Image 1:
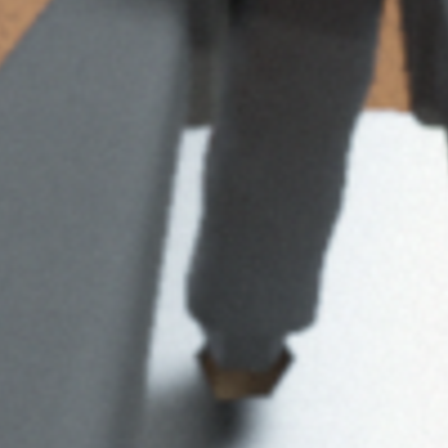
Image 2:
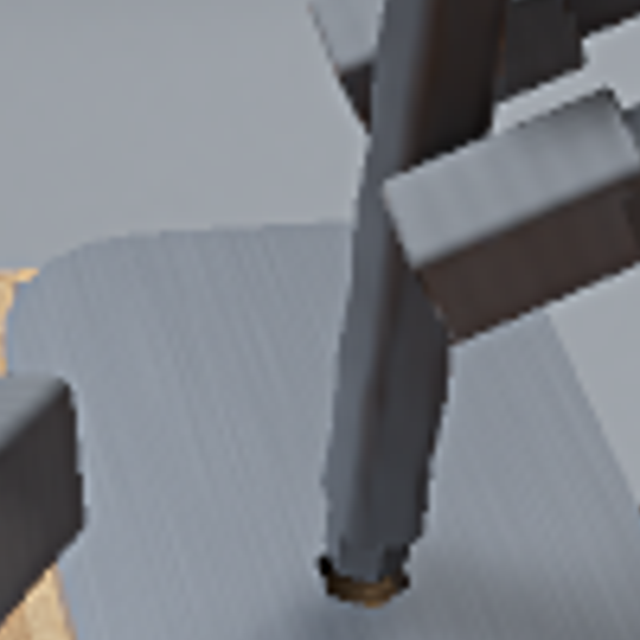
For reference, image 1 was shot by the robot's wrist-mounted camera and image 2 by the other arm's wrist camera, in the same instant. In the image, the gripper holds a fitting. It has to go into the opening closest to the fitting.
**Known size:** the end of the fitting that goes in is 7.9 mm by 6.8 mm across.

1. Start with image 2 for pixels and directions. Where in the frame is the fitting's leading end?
[365, 555]
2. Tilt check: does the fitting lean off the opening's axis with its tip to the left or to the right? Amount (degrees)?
3 deg right
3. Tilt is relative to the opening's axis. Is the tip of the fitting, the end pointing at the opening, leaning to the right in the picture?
Yes
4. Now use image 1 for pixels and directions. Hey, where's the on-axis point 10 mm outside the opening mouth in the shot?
[248, 291]
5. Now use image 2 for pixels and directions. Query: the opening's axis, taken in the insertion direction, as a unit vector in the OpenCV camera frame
[-0.27, 0.70, 0.67]
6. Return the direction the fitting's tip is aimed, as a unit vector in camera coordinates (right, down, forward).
[-0.22, 0.75, 0.62]
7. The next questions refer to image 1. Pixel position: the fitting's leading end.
[244, 336]
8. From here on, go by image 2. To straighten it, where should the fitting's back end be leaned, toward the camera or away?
It should be leaned toward the camera.
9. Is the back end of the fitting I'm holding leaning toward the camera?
No.
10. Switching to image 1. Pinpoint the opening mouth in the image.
[245, 357]
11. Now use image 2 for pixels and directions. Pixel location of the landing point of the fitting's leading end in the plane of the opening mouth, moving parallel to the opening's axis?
[360, 574]
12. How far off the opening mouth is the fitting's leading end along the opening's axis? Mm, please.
3 mm
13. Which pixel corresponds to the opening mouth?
[363, 572]
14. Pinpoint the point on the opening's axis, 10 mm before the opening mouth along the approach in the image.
[379, 500]
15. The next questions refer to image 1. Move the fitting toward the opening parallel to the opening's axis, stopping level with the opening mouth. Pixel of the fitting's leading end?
[243, 354]
